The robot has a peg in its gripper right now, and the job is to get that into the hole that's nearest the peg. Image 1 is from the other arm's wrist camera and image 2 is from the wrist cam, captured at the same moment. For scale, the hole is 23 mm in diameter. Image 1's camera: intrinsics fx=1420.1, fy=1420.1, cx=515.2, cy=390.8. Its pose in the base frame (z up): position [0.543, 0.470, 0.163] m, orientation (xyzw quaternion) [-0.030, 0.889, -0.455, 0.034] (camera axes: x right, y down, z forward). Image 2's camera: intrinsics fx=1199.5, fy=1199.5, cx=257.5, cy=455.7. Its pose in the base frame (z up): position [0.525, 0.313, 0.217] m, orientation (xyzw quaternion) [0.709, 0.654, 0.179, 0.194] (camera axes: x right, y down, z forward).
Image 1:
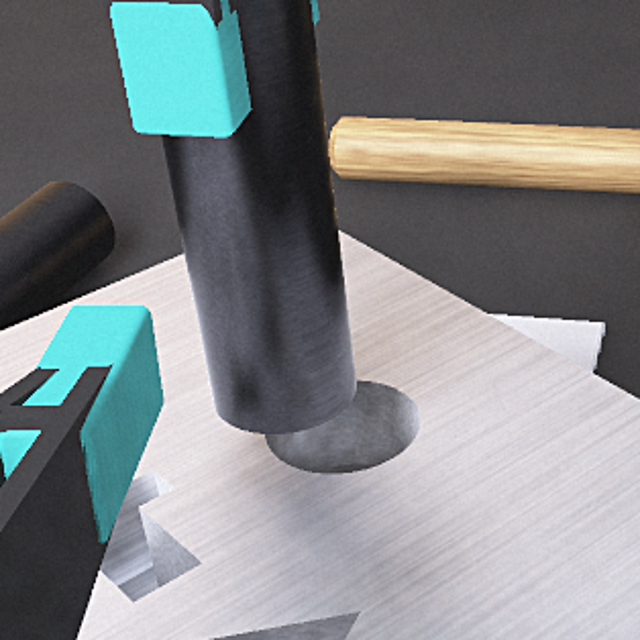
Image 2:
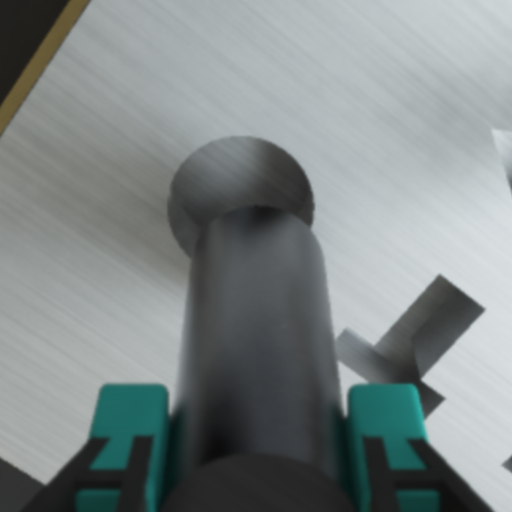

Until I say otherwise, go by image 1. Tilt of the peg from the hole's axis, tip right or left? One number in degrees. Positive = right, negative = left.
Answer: 0

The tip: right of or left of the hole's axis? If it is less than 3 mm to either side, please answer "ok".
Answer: left

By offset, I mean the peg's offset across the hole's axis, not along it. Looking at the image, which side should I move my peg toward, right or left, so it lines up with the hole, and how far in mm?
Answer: Right, 8 mm

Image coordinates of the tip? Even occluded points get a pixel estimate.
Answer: [285, 390]

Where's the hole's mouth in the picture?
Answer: [343, 425]

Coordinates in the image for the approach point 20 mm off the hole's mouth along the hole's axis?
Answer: [328, 310]

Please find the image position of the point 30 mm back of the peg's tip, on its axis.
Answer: [256, 206]

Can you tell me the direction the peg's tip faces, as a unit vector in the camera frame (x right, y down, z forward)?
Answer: [0.03, 0.81, 0.58]

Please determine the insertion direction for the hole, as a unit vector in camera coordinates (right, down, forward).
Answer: [0.03, 0.81, 0.58]

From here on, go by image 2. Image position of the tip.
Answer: [257, 270]

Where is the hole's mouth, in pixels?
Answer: [240, 209]

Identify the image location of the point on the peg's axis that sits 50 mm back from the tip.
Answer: [257, 431]

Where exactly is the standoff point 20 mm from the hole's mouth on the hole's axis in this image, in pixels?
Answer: [239, 256]

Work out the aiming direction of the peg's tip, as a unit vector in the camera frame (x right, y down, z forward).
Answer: [0.00, -0.51, 0.86]

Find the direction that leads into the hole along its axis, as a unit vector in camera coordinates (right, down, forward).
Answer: [0.00, -0.51, 0.86]

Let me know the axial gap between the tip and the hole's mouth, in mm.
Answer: 8 mm

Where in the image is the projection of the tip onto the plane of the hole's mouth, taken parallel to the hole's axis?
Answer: [257, 252]

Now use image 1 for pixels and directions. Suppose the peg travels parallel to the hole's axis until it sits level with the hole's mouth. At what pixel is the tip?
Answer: [291, 432]
